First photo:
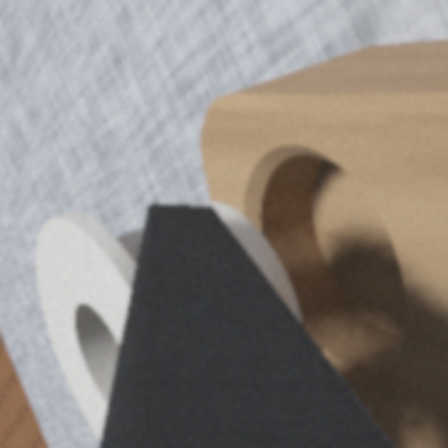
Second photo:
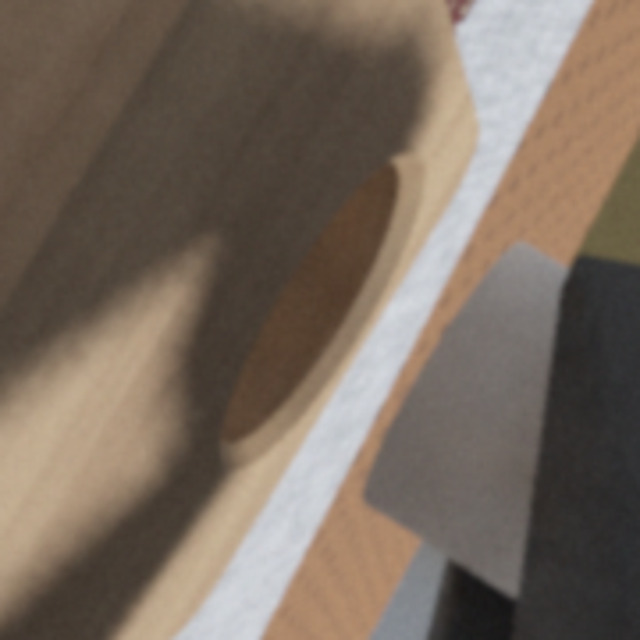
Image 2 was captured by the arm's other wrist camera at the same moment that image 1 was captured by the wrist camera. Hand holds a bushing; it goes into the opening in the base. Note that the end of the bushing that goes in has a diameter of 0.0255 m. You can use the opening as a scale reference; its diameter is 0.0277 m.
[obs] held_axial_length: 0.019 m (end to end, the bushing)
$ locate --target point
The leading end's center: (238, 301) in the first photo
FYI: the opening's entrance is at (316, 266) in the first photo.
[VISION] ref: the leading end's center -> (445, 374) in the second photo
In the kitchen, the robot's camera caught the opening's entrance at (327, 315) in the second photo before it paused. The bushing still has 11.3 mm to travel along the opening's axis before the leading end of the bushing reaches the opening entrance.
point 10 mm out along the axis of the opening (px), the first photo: (250, 294)
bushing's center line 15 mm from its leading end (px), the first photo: (132, 347)
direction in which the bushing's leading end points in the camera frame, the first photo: [0.87, -0.37, 0.32]
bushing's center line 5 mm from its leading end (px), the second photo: (496, 405)
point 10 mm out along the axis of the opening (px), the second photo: (427, 376)
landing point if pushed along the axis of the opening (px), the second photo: (331, 305)
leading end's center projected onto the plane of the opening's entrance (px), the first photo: (313, 269)

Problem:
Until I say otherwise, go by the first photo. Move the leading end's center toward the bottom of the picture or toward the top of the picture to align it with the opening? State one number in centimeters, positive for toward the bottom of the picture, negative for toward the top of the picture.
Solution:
0.0

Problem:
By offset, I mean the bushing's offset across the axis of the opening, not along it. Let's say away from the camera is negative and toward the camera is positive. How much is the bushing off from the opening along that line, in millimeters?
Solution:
-1 mm
